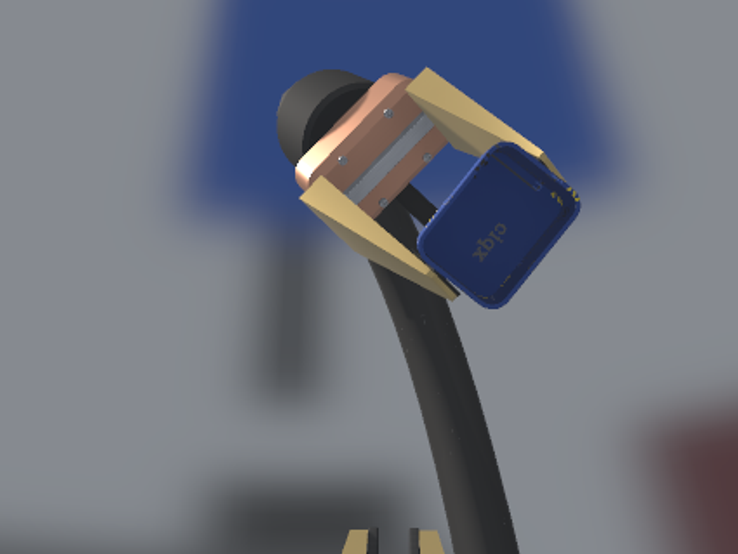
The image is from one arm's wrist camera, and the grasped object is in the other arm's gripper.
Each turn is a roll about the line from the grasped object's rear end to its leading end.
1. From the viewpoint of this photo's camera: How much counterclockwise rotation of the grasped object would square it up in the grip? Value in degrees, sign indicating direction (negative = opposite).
-6

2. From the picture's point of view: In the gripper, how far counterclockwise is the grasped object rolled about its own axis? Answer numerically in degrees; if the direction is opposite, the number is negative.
6
